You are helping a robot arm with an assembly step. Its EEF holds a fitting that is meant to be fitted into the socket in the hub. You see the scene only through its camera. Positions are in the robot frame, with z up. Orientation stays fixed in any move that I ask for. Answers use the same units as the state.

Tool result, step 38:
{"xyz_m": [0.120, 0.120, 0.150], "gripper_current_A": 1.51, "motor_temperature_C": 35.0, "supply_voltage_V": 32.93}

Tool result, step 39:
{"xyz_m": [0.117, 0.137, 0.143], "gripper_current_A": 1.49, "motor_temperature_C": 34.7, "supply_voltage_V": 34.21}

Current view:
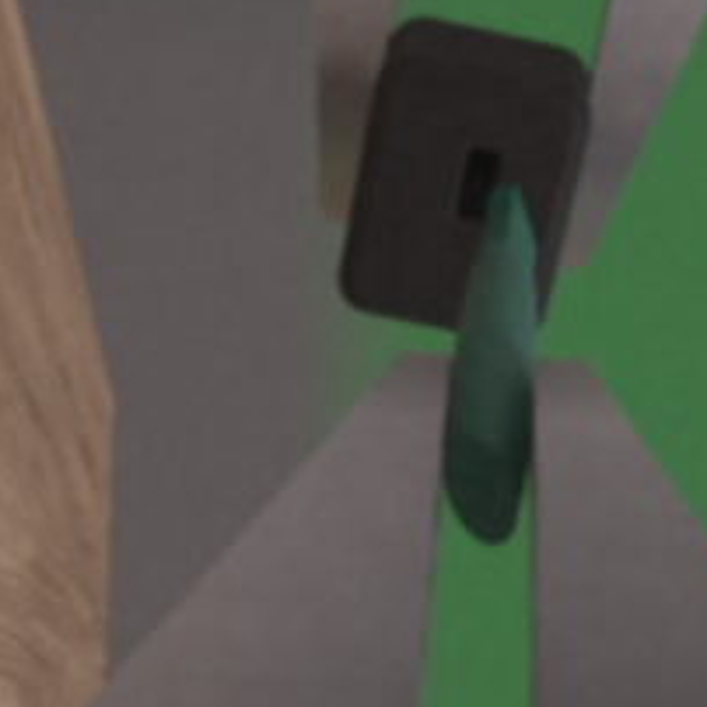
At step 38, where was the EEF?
[0.120, 0.120, 0.150]
